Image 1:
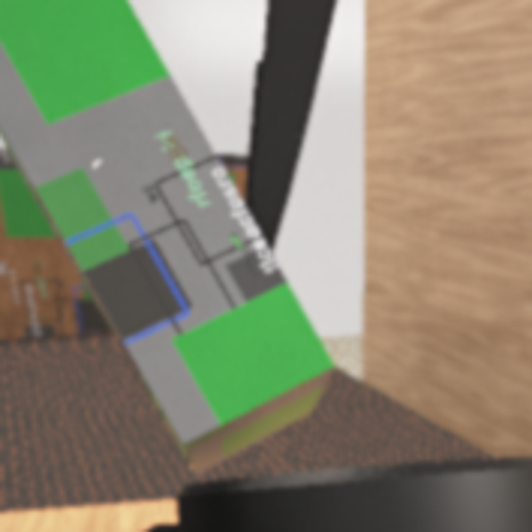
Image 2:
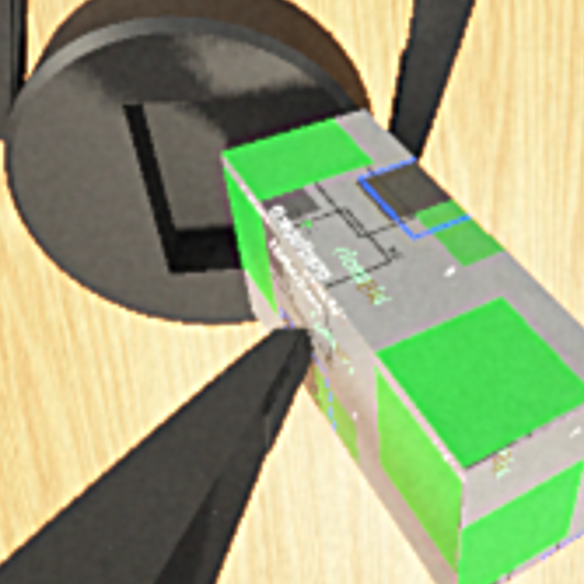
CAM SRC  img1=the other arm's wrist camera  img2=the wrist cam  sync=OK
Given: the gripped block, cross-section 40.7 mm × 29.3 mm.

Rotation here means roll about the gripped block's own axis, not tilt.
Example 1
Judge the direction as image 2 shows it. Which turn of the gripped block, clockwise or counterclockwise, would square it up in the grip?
counterclockwise
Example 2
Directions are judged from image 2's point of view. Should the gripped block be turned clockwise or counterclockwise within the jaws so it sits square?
counterclockwise
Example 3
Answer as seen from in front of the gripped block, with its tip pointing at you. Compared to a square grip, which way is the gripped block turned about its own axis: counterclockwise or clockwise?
counterclockwise
